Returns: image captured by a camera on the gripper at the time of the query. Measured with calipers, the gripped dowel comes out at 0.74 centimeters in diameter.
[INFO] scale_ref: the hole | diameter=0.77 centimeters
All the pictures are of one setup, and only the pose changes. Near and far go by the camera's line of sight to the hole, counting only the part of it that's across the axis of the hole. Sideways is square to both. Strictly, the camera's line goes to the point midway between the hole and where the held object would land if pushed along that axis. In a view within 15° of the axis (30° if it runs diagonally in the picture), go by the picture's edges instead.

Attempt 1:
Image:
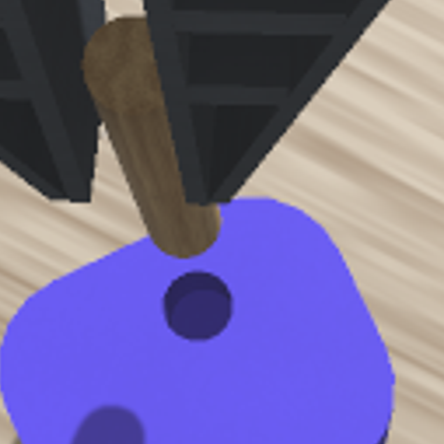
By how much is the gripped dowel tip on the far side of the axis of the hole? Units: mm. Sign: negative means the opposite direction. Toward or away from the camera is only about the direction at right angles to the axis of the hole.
+4
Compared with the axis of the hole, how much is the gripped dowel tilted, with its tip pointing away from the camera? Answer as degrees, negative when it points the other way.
0
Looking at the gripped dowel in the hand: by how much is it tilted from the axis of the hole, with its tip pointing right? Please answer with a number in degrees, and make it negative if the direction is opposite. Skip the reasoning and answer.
-1
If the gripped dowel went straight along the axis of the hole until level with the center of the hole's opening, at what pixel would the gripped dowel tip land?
(198, 262)
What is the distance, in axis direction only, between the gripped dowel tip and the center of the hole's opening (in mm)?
14 mm

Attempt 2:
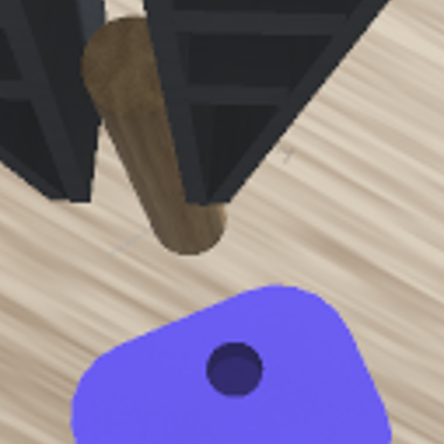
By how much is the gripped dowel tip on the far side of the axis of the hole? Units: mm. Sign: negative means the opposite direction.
+2
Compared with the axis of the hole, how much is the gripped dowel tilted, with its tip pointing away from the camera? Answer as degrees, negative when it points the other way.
+3
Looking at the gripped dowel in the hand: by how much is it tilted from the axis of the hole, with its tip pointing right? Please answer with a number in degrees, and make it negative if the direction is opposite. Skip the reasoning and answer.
+4
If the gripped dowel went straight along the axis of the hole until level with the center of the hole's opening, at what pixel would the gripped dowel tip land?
(212, 359)
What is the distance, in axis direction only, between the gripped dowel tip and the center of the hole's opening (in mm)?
49 mm

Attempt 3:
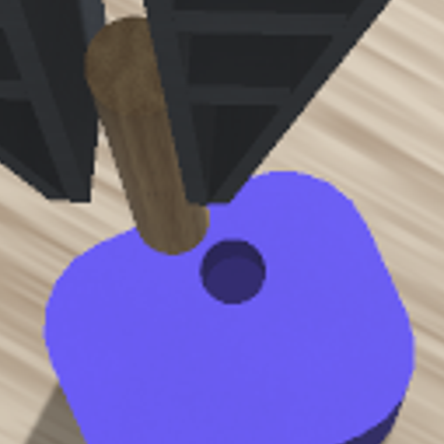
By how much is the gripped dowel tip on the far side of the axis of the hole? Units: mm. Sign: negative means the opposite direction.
0
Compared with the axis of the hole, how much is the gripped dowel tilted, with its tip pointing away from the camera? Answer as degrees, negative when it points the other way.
+1
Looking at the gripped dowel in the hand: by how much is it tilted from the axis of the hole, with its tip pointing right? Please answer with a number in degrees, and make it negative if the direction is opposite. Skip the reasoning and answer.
-2
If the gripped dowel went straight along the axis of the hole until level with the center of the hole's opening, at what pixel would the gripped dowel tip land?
(194, 283)
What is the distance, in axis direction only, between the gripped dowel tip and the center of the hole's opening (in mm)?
24 mm

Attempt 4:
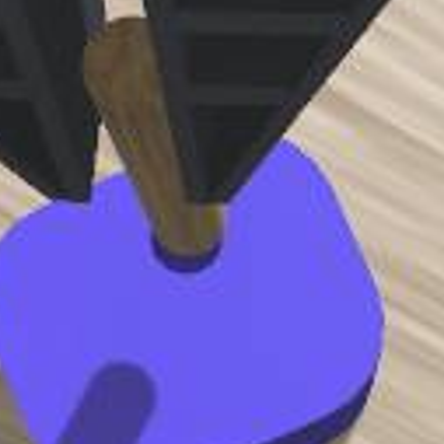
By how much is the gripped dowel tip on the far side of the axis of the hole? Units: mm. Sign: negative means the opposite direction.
-2
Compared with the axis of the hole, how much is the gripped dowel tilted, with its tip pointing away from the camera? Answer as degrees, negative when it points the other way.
-1
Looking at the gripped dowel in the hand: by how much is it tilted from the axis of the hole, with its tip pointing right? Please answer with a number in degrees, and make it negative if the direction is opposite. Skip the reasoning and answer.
+2
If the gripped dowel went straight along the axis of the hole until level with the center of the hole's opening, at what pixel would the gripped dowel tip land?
(197, 251)
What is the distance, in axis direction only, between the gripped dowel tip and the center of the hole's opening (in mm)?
11 mm

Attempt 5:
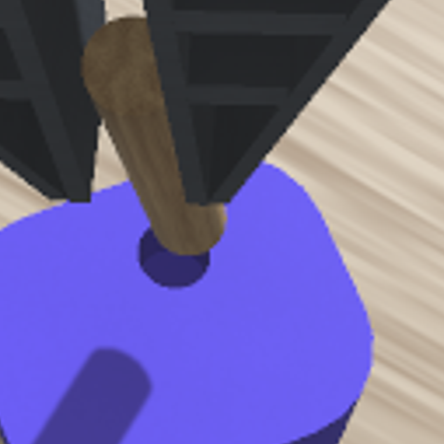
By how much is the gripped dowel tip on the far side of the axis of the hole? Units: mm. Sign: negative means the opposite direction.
0
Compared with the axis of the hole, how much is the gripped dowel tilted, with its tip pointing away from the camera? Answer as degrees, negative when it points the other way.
+9
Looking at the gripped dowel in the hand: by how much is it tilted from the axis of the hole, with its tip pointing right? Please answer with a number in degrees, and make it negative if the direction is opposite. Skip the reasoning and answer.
+8
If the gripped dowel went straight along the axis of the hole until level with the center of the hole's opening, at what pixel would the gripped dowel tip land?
(186, 259)
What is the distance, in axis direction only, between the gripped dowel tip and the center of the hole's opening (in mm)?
9 mm

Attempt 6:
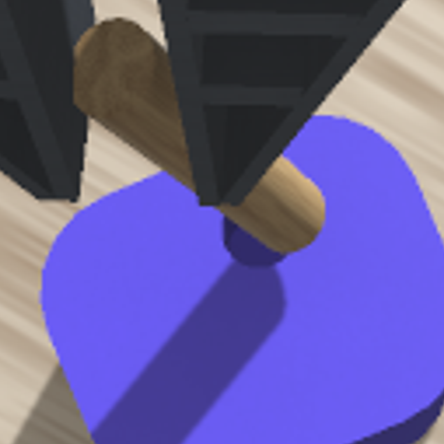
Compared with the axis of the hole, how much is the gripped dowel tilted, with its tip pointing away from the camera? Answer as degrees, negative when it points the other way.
-4
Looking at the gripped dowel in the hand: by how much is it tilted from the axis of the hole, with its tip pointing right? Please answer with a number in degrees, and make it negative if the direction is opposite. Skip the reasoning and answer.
+20
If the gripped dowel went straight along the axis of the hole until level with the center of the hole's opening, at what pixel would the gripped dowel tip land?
(292, 229)
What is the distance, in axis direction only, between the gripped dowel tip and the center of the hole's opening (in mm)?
4 mm

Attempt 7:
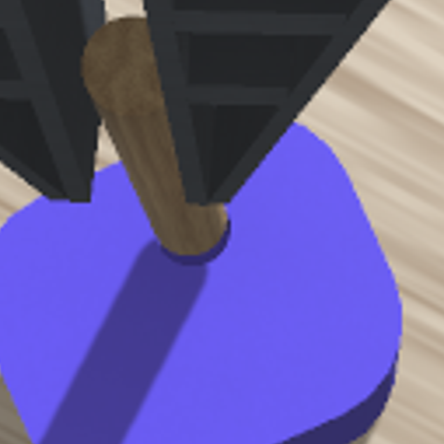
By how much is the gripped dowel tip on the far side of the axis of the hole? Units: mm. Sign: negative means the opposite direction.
0
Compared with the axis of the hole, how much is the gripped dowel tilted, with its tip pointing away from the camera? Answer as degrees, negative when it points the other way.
0
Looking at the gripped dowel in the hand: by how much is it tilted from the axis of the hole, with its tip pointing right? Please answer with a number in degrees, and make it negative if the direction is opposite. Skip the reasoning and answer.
0
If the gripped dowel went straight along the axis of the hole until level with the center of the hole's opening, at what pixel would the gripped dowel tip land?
(192, 228)
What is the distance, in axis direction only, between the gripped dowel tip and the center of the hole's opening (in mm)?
3 mm
